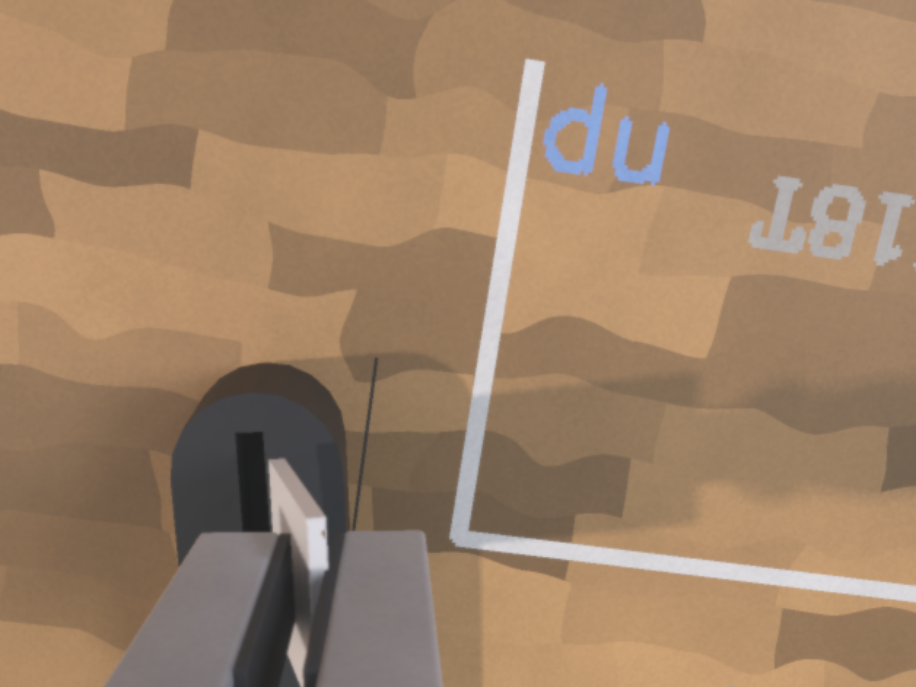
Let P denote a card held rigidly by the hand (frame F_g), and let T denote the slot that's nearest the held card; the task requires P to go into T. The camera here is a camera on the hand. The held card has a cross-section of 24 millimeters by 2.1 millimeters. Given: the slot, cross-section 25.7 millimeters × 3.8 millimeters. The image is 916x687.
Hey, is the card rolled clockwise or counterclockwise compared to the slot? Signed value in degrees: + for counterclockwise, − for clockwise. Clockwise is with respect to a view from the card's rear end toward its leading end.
-0.6
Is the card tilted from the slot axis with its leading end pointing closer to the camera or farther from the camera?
Farther
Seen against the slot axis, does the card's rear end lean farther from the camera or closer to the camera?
Closer
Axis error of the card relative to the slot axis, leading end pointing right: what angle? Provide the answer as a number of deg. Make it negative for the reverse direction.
-10.5
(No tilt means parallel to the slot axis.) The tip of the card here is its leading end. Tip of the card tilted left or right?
Left
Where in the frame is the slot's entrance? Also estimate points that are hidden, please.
(255, 521)
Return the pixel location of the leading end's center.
(281, 546)
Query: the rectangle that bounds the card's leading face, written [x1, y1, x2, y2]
[268, 458, 293, 630]
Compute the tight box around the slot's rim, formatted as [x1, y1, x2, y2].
[235, 431, 274, 607]
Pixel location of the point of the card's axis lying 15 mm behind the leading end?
(298, 578)
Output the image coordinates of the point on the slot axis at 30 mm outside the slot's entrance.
(232, 601)
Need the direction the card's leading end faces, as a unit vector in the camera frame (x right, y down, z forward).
[-0.24, -0.24, 0.94]
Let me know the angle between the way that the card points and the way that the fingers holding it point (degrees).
15.5
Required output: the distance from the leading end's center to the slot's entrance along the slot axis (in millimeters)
7
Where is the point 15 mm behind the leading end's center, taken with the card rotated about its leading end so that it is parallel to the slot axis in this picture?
(273, 586)
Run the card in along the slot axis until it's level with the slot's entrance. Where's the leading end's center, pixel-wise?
(284, 529)
